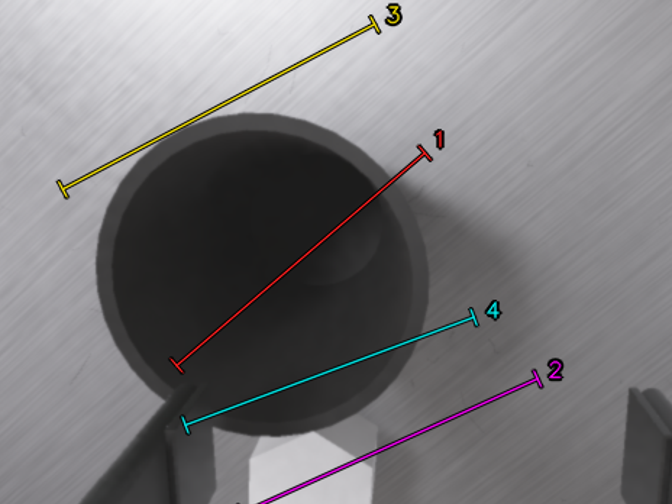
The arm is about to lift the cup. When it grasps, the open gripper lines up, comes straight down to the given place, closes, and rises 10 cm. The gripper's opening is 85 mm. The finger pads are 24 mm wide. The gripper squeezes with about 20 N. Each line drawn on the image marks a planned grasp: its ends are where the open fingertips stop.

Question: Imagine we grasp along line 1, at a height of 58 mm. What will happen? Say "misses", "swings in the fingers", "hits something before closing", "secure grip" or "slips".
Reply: secure grip
